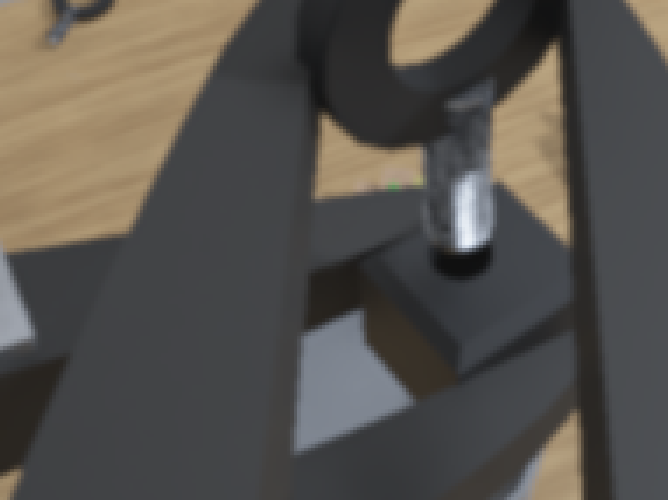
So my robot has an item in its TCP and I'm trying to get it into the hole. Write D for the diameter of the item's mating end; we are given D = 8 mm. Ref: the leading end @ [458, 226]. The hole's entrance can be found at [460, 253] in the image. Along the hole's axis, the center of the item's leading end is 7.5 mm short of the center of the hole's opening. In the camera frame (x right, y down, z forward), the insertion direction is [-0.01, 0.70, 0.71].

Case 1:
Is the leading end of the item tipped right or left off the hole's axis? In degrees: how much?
right, 2.1 degrees
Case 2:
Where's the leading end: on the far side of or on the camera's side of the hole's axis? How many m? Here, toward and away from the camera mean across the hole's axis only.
camera's side, 0.001 m
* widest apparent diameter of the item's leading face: 65 px
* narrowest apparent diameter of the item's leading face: 51 px
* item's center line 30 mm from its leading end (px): [453, 42]
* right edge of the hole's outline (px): [493, 254]
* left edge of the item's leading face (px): [425, 225]
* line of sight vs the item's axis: 37.2 degrees
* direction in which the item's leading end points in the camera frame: [0.03, 0.70, 0.71]
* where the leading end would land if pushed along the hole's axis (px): [456, 262]
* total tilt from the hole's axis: 2.1 degrees
